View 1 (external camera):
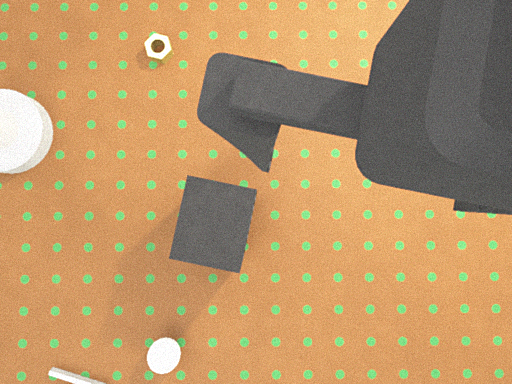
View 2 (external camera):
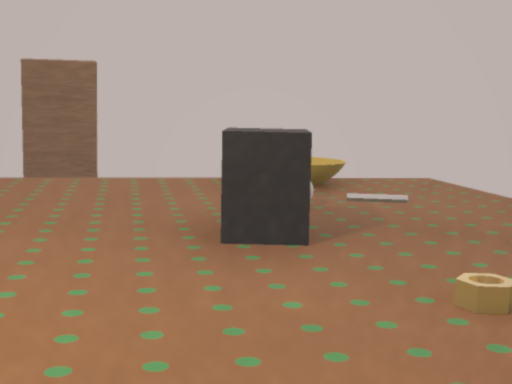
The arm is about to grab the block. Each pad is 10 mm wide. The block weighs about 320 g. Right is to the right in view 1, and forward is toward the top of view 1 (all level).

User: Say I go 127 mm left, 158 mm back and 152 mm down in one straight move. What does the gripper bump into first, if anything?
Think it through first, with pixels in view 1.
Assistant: Path of the gripper's tip: (361, 183) to (186, 352)
Height above the table: 177 mm to 25 mm
Nothing is in the way.
Answer: Nothing
